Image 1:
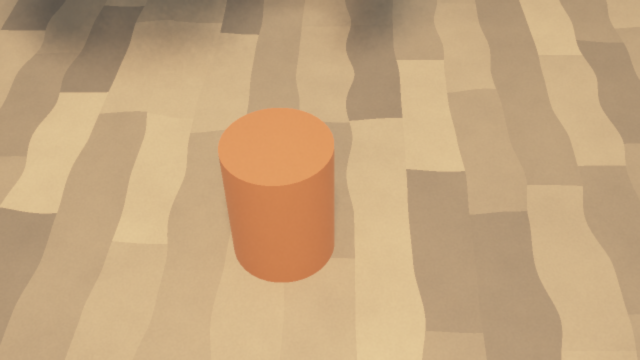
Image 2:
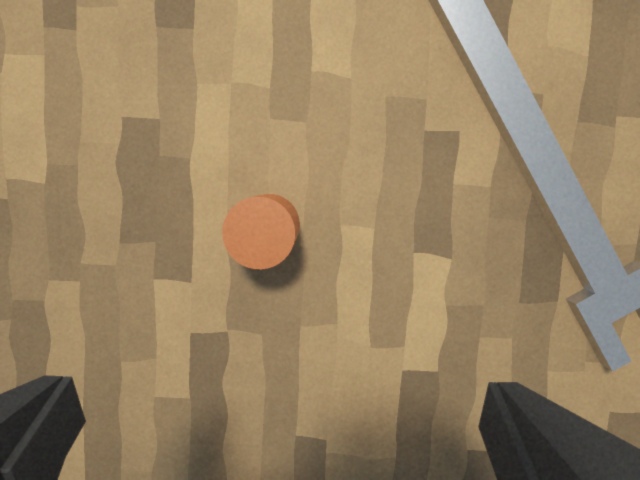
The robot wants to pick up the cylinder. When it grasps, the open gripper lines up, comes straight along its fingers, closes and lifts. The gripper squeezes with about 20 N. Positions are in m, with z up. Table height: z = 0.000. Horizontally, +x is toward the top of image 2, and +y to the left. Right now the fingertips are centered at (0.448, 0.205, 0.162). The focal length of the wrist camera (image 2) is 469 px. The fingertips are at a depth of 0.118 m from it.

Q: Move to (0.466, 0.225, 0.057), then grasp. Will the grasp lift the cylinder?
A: No

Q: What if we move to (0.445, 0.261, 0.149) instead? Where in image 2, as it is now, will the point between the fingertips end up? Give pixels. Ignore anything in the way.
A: (84, 389)

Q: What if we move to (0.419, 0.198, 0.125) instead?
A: (312, 430)

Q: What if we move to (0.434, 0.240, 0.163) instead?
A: (142, 456)

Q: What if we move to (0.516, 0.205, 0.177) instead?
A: (270, 116)

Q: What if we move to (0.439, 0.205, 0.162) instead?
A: (281, 437)

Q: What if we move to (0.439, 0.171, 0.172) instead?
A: (421, 460)

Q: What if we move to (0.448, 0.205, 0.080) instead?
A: (297, 310)

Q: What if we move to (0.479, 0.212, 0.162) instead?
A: (247, 282)
